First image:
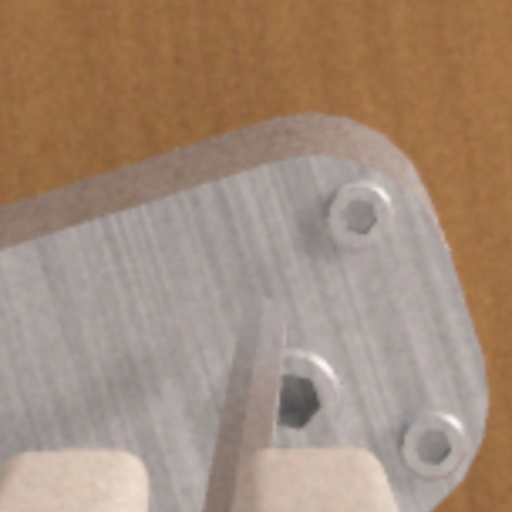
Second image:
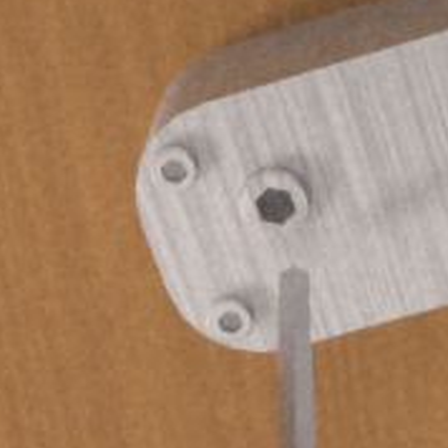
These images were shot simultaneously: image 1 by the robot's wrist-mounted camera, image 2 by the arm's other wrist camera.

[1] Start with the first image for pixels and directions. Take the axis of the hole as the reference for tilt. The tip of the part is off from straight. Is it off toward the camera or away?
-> away
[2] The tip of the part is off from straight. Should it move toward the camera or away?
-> toward
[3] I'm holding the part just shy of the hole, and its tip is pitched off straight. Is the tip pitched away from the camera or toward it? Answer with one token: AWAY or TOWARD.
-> AWAY
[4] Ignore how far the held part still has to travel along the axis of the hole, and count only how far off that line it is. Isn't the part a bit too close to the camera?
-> Yes
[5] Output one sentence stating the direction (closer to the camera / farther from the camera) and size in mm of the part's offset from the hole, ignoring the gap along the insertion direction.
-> The part is 7 mm closer to the camera.
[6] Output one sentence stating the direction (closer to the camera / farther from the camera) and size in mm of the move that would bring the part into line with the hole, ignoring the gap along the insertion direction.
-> Move it 7 mm farther from the camera.
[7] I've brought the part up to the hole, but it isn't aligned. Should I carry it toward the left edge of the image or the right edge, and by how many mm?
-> The right edge, 2 mm
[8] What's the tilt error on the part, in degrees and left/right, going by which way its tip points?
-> 2° right
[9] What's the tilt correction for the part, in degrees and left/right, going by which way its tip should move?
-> 2° left
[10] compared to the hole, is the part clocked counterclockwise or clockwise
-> clockwise
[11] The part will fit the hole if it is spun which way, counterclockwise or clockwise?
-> counterclockwise
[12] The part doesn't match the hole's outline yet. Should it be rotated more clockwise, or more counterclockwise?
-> It should be rotated more counterclockwise.
